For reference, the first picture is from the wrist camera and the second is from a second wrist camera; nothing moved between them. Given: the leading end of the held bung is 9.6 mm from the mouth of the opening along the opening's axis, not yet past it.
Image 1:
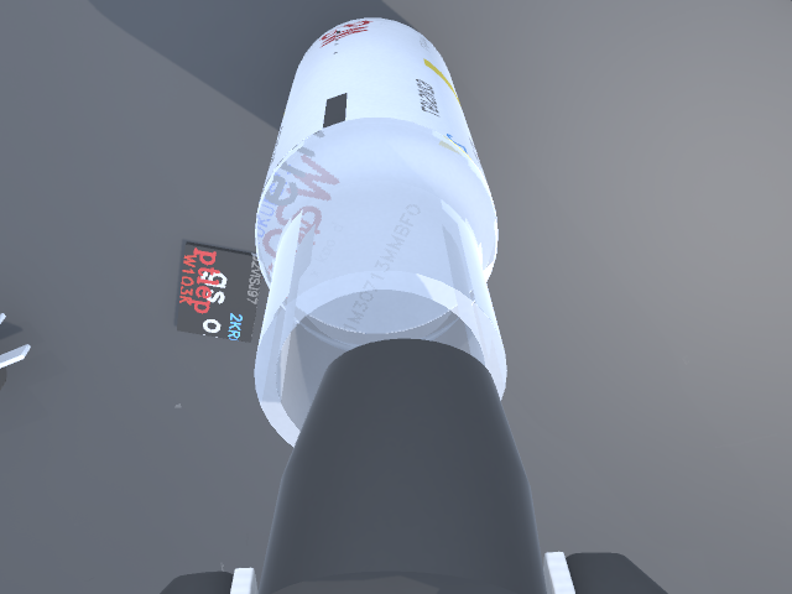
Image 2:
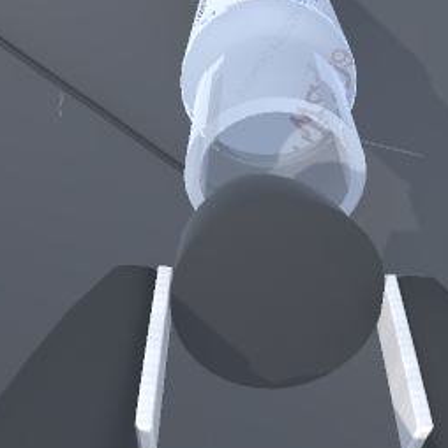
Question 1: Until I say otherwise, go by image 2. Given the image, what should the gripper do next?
Tilt the held bung's rear end 6 degrees to the left and 18 degrees away from the viewer, pivoting on its leading end. Move the held bung 3.9 mm to the right and 4.7 mm toward the viewer. Then slide it straight in.
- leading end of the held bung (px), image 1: (407, 392)
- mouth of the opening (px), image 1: (381, 380)
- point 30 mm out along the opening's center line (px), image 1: (386, 548)
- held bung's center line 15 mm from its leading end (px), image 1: (404, 502)
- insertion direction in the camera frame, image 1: [-0.03, -0.51, 0.86]
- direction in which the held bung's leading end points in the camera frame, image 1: [0.03, -0.75, 0.66]
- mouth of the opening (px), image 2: (275, 179)
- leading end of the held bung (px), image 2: (256, 229)
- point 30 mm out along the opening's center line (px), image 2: (283, 287)
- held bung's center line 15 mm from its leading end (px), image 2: (267, 261)
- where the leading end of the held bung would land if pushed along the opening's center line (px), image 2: (256, 199)
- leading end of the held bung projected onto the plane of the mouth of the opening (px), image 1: (404, 349)
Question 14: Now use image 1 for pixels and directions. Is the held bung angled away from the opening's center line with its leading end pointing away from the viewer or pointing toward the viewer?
toward
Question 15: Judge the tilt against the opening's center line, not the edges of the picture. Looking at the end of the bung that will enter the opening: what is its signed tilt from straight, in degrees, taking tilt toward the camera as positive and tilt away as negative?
18°
